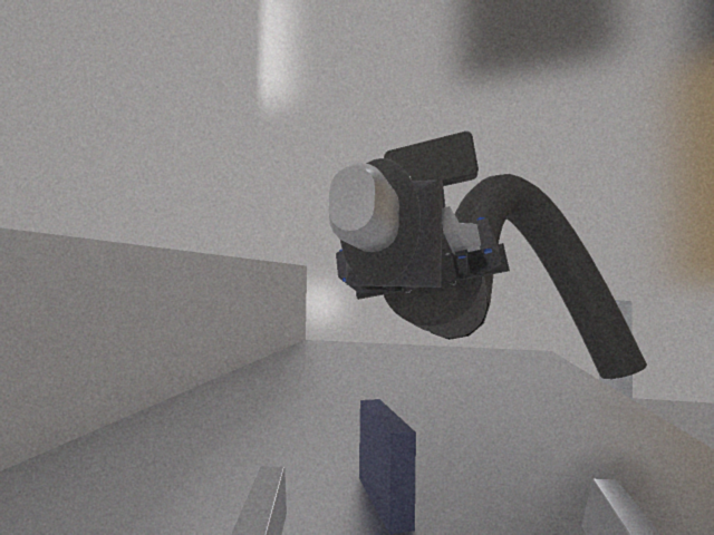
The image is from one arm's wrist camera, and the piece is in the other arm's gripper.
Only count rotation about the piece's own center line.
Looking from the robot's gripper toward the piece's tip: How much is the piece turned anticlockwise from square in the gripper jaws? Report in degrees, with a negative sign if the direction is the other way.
12
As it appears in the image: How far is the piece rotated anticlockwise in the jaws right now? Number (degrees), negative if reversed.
-12
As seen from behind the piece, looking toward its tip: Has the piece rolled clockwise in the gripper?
No
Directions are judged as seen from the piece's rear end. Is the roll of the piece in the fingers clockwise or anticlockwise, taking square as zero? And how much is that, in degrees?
12 deg anticlockwise
